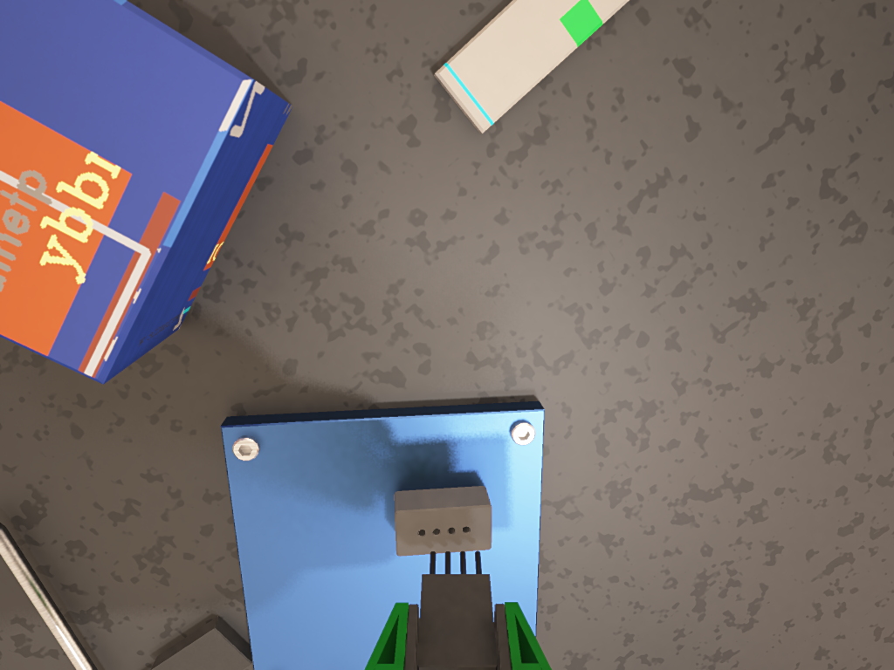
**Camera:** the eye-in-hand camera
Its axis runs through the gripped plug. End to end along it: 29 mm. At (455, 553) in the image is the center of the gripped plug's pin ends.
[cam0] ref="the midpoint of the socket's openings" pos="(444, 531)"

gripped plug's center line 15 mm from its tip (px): (456, 608)
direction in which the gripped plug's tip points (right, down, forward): [0.00, -0.42, 0.91]
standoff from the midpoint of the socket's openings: 2.2 mm
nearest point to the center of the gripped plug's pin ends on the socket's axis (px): (444, 537)
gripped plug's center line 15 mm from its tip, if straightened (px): (463, 599)
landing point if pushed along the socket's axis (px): (454, 547)

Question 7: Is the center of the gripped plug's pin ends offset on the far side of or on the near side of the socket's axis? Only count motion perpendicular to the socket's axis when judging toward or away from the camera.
far side

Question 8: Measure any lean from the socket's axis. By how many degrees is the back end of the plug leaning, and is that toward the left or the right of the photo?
6.5°, toward the left.

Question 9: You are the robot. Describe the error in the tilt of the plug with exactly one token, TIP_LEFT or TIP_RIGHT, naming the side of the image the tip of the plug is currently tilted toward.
TIP_RIGHT

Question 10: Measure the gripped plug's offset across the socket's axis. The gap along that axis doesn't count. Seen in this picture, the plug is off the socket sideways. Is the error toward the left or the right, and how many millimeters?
Toward the right, 1.8 mm

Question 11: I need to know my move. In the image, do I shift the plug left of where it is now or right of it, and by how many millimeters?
Left of it, 1.8 mm

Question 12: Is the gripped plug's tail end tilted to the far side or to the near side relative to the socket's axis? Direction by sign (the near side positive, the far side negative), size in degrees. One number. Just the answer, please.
-8.3

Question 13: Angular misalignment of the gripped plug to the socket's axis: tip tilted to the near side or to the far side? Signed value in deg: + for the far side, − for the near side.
-8.3
